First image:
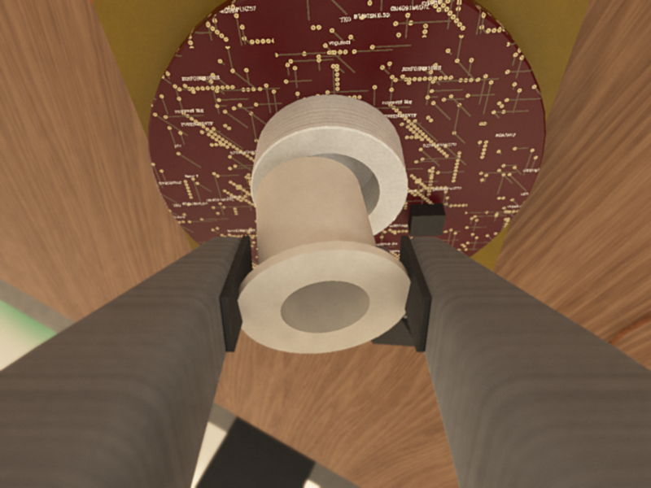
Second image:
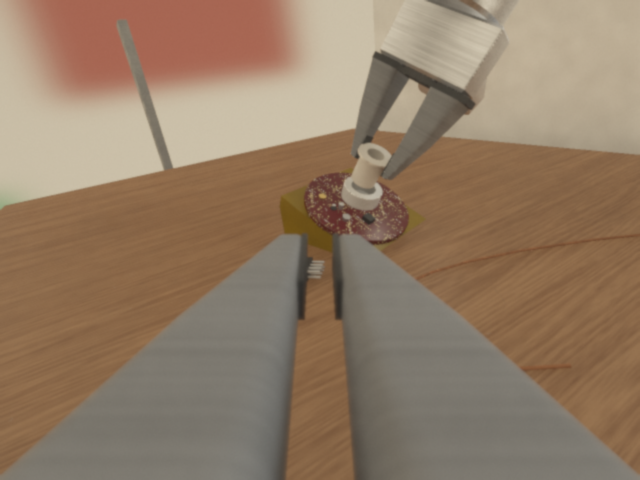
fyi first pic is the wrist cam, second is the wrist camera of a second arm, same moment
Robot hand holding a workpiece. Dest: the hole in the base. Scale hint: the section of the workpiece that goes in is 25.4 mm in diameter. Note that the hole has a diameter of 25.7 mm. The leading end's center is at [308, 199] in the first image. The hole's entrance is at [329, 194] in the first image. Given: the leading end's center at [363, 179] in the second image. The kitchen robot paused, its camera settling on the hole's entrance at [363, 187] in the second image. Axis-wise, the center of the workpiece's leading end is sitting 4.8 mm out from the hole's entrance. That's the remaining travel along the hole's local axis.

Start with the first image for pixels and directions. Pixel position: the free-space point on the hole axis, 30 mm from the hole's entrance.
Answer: [329, 290]

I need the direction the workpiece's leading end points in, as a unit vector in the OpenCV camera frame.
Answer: [-0.13, -0.73, 0.67]

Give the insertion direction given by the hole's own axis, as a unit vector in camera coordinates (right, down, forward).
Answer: [0.00, -0.74, 0.67]

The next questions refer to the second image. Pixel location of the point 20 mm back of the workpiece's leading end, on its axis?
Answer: [370, 164]

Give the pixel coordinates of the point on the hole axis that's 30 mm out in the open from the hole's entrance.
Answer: [372, 161]

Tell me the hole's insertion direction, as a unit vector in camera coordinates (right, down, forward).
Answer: [-0.19, 0.71, 0.68]

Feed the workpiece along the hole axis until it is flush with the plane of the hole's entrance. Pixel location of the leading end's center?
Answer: [361, 183]

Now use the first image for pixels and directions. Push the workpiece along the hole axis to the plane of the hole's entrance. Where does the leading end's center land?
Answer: [309, 186]

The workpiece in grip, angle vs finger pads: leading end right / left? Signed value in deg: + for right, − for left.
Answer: -7.3

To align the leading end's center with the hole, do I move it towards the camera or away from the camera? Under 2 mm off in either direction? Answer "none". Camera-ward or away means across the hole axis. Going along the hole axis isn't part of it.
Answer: Away

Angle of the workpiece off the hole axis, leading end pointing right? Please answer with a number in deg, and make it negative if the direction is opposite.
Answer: -7.5

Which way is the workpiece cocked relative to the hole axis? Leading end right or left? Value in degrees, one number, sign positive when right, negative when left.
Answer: -7.5

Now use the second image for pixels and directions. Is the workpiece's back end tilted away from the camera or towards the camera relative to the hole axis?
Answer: Towards

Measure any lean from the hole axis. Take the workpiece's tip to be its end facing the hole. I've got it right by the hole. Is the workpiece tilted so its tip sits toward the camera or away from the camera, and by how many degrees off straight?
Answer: Tip away from the camera, 3.9°

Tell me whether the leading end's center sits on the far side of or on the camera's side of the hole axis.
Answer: Far side

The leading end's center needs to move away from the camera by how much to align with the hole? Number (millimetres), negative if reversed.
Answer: -5

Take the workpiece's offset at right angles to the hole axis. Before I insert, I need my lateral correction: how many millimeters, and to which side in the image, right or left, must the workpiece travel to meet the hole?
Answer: 3 mm, right
